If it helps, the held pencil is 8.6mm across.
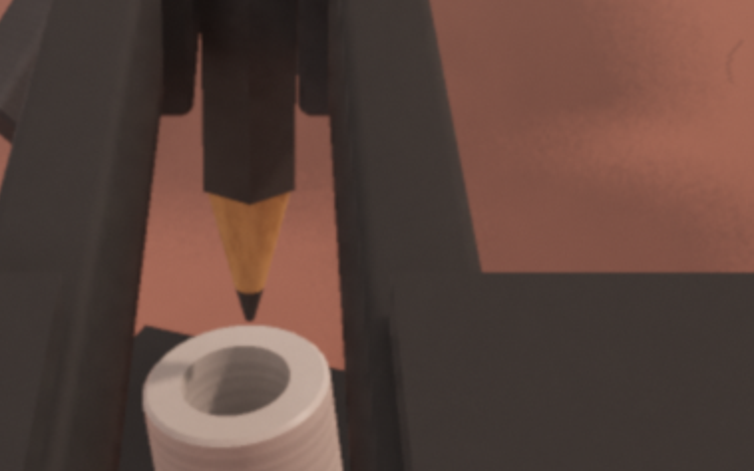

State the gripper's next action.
Tilt the held pencil's rear end 7 deg to the left, pivoting on its lower end. Move the held pencil 2 mm to the left and 2 mm nearer to the camera. Then slide it straight in.
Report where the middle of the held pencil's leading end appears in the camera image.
(249, 318)
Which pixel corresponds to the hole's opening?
(235, 380)
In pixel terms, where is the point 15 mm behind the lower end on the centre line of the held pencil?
(248, 165)
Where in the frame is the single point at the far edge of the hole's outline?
(230, 346)
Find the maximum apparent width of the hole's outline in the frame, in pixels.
111
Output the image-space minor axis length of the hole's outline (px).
69
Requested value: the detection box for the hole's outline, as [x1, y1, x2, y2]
[180, 345, 290, 416]
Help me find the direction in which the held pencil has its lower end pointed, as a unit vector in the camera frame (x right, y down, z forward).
[0.00, 0.92, 0.38]
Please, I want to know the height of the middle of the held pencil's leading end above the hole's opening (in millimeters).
4
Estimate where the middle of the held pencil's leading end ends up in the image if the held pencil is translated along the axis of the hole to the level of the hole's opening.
(255, 360)
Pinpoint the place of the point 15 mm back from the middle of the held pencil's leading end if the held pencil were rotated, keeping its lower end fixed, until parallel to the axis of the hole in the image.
(227, 165)
